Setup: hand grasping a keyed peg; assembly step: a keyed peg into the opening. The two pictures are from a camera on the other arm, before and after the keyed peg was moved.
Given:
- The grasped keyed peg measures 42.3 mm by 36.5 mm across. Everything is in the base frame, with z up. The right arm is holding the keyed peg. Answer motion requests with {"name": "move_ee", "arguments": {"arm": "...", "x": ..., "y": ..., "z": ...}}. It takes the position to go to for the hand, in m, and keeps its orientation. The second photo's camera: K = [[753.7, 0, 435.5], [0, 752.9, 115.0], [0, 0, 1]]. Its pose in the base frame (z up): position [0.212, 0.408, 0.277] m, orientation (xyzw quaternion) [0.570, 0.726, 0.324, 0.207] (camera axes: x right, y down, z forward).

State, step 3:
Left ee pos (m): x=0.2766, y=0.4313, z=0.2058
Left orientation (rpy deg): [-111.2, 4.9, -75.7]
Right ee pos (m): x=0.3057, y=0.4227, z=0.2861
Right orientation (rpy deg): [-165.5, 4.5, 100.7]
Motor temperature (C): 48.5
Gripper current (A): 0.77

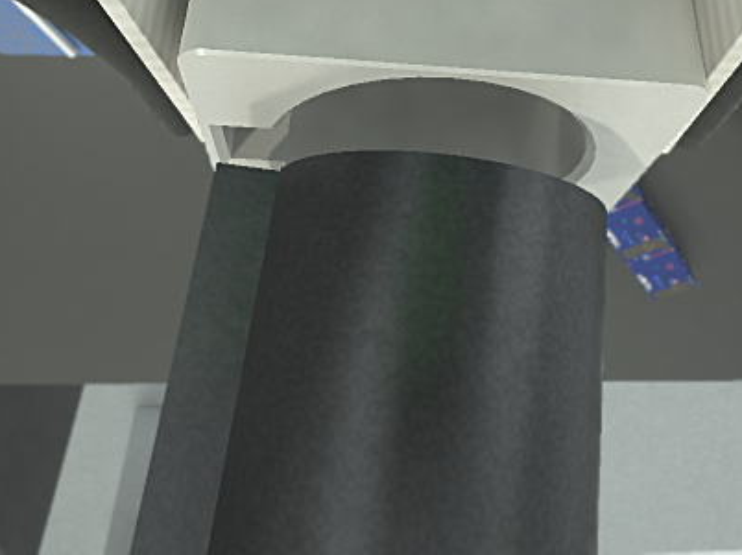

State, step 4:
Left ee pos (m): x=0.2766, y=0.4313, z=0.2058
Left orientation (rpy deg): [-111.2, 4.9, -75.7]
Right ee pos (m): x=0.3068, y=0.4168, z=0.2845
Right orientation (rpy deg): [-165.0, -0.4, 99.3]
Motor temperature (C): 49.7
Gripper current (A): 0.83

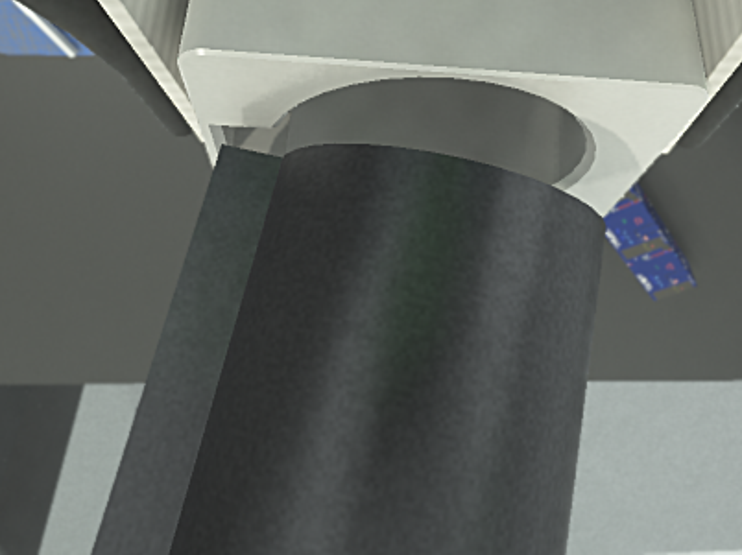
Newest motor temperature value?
49.7 C
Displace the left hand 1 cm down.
{"name": "move_ee", "arguments": {"arm": "left", "x": 0.2766, "y": 0.4313, "z": 0.1958}}
